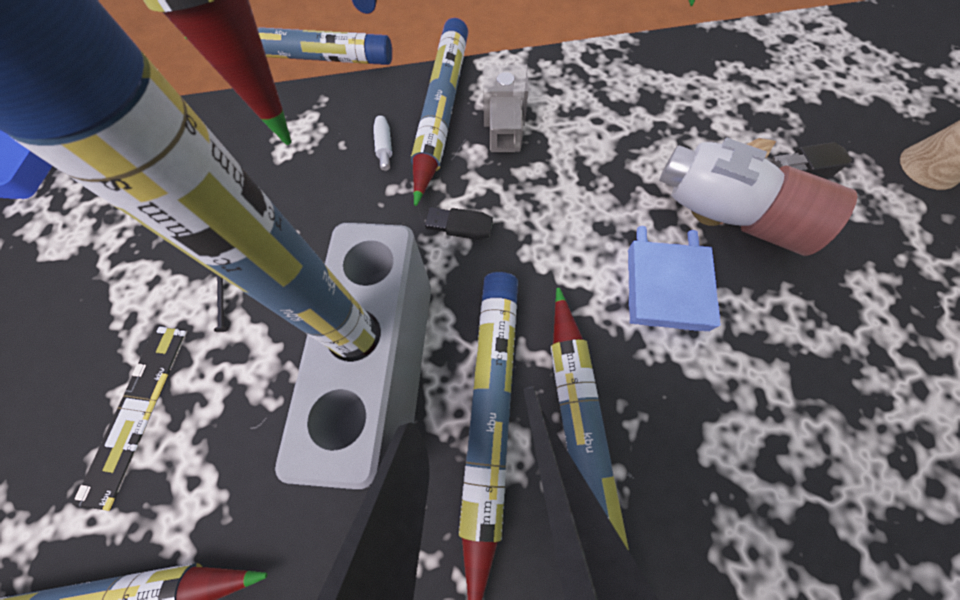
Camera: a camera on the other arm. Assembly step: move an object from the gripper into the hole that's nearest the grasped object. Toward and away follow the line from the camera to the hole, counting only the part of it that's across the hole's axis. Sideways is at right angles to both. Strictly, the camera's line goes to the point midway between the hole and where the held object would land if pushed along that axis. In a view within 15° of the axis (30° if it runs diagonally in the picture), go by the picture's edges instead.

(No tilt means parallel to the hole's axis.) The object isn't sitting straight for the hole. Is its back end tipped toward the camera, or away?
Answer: Away

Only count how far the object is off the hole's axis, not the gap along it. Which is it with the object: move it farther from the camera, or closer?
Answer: Move it farther from the camera, 1.7 mm.

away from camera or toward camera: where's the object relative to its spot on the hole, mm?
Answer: toward camera, 1.7 mm

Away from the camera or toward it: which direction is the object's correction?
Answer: Away from the camera.
